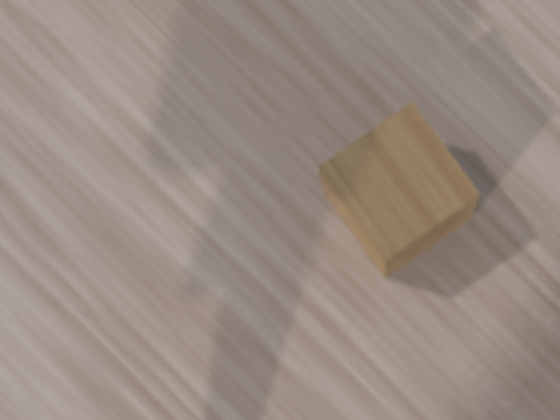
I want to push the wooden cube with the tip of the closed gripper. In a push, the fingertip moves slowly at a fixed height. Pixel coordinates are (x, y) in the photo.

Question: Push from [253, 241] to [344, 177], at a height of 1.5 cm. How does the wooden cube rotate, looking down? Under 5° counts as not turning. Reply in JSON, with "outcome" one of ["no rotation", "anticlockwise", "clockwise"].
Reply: {"outcome": "clockwise"}
